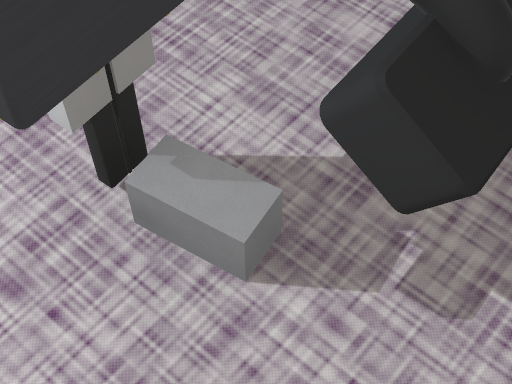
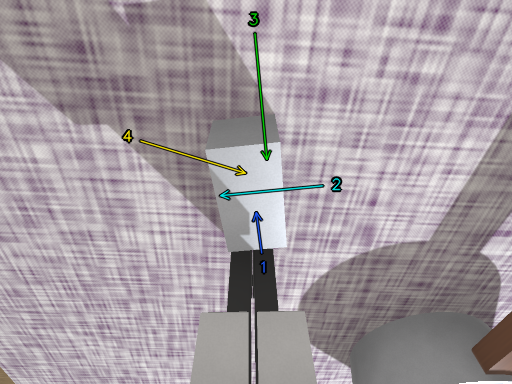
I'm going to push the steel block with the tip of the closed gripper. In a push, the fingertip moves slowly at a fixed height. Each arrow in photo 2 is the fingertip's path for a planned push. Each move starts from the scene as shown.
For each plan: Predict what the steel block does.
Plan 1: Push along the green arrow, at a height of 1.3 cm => It slides, and turns clockwise by about 5° (seen from above).
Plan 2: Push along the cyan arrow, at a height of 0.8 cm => It slides, and turns clockwise by about 60° (seen from above).
